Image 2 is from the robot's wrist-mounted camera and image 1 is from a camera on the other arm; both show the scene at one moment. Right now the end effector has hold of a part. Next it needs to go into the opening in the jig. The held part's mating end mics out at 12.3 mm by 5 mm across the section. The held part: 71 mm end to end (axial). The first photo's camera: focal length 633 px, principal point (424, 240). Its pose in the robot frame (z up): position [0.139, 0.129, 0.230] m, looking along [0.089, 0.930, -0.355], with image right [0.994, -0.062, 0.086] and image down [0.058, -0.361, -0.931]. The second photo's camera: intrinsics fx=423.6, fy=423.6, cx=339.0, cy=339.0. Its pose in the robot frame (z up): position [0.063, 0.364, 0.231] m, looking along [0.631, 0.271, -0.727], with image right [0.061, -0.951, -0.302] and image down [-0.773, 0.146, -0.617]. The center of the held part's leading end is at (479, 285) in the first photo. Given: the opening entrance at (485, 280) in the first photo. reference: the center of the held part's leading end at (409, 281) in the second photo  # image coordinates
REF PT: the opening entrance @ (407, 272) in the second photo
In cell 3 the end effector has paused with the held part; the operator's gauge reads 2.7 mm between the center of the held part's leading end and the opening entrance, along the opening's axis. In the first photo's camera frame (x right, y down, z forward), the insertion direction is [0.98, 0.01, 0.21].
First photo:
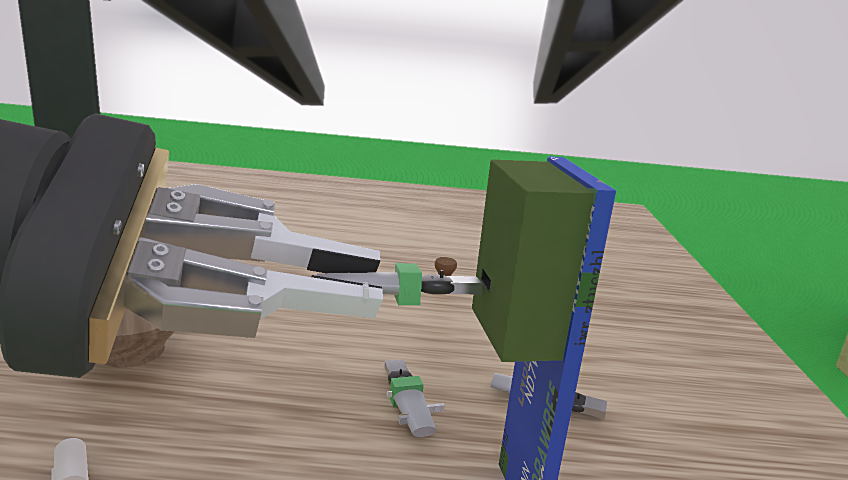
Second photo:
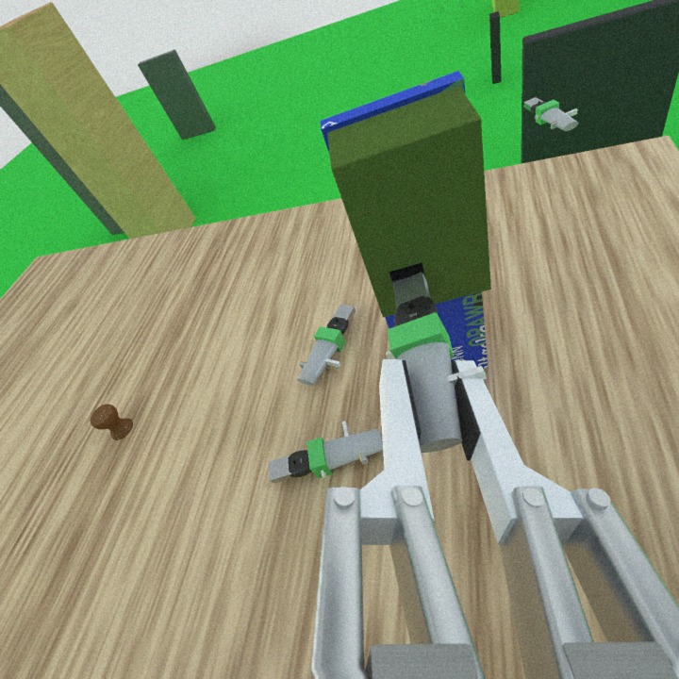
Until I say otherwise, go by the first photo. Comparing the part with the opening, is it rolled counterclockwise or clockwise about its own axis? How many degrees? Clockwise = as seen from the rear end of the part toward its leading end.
counterclockwise, 11°

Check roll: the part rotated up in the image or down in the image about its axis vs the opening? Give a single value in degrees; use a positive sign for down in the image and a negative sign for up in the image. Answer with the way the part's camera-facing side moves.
-11

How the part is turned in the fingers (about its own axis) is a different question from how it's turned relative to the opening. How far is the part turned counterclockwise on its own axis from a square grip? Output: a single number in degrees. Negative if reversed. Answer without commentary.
31

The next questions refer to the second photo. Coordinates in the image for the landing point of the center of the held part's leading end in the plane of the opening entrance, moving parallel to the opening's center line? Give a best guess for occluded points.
(408, 277)

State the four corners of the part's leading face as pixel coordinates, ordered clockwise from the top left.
(393, 283), (421, 272), (425, 280), (398, 290)

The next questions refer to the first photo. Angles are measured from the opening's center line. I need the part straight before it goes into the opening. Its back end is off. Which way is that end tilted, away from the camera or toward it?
Away from the camera.

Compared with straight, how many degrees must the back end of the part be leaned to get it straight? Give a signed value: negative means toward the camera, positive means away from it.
-3°

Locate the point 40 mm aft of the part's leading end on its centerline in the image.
(388, 283)

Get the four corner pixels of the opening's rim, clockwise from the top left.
(482, 268), (490, 280), (489, 292), (481, 279)

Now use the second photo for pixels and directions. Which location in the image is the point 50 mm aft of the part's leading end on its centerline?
(428, 386)

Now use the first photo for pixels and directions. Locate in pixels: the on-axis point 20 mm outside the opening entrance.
(441, 280)

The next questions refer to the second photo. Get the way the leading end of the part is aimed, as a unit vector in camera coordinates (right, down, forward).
[-0.01, -0.76, 0.65]

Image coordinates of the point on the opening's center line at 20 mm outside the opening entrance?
(416, 308)

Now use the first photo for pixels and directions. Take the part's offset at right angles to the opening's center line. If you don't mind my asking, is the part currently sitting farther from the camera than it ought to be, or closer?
farther

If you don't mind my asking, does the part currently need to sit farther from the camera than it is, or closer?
closer

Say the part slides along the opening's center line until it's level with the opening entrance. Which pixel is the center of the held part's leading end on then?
(485, 285)

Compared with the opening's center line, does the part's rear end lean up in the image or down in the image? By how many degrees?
up, 1°
